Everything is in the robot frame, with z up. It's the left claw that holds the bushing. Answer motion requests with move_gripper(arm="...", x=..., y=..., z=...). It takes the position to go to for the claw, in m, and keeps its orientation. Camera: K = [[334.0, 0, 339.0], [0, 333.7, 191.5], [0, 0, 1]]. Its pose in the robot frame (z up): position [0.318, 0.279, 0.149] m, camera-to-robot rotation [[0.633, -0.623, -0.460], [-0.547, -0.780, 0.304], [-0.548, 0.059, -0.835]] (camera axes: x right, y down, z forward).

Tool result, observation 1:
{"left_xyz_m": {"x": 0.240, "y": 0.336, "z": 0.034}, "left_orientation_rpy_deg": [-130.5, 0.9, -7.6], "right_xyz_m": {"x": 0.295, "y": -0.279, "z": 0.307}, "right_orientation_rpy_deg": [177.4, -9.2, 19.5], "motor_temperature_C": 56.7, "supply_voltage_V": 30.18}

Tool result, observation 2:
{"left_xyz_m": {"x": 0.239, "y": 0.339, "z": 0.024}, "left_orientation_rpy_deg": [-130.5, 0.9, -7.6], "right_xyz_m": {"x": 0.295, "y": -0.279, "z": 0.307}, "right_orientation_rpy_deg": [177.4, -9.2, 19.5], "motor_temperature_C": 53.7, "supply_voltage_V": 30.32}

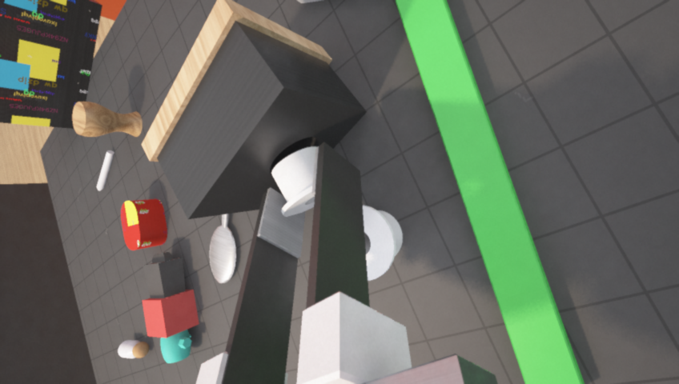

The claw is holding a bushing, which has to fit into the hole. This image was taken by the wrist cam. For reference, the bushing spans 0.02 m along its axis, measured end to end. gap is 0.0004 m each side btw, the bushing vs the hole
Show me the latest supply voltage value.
30.32 V
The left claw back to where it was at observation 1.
move_gripper(arm="left", x=0.240, y=0.336, z=0.034)
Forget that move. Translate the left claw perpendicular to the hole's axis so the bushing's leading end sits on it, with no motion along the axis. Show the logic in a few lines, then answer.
Now at {"x": 0.239, "y": 0.339, "z": 0.024}
Move by {"x": 0.000, "y": 0.000, "z": -0.003}
x: 0.239 + 0.000 = 0.239
y: 0.339 + 0.000 = 0.339
z: 0.024 - 0.003 = 0.021
Answer: move_gripper(arm="left", x=0.239, y=0.339, z=0.021)
